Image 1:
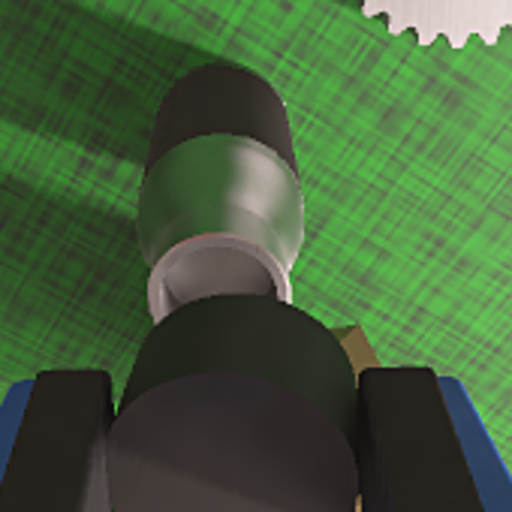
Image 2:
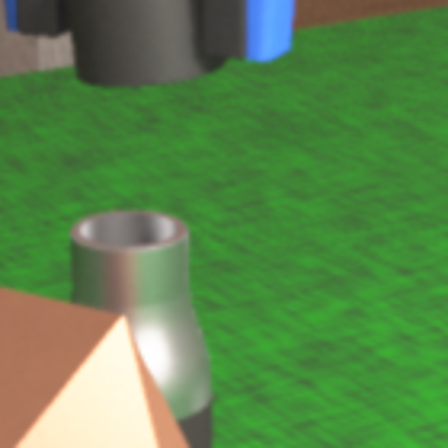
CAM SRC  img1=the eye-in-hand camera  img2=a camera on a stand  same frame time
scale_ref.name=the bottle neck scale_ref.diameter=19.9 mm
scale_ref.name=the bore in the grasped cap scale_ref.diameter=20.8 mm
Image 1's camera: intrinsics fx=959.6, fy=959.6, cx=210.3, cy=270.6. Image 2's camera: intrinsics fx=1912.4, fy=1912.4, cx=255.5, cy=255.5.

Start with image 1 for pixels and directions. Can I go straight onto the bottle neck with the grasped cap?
No. Tilt the grasped cap's back end 6° to the right, pivoting on its leading end. Shift the grasped cap 3.0 mm to the left and 3.2 mm further from the camera. Then guide it straight on.
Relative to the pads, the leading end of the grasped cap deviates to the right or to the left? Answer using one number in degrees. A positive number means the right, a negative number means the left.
6
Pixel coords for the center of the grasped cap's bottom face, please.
(243, 390)
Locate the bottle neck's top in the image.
(218, 299)
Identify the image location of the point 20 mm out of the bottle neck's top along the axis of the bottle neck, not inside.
(217, 379)
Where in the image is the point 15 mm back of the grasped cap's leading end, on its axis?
(229, 477)
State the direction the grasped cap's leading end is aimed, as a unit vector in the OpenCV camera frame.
[0.12, -0.45, 0.88]
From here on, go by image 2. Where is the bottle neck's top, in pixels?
(129, 229)
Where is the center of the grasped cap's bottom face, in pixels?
(151, 69)
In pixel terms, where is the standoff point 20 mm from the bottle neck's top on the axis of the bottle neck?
(127, 114)
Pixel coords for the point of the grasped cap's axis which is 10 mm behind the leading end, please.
(144, 9)
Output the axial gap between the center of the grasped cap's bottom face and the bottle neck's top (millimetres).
27.2 mm
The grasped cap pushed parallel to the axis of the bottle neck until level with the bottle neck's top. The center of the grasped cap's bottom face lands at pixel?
(153, 225)
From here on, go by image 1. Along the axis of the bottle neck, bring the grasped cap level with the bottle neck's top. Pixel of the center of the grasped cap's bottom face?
(240, 279)
